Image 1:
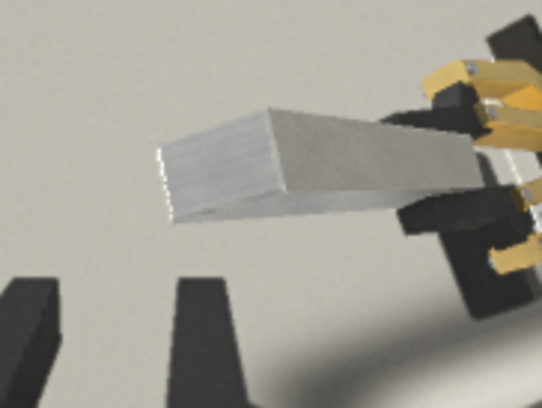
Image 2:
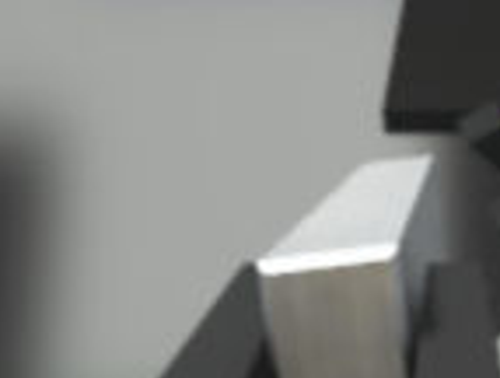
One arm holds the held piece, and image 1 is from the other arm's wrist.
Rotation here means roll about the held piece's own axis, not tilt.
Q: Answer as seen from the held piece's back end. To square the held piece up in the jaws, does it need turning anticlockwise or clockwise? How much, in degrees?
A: 7° clockwise
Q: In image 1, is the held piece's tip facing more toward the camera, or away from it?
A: Toward
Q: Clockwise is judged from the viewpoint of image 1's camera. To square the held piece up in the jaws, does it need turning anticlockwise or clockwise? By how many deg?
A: 7° anticlockwise
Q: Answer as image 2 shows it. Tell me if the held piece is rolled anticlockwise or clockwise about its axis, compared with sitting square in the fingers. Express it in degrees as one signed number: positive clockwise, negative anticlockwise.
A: -7
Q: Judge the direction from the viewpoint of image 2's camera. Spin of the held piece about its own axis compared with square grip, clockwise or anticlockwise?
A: Anticlockwise
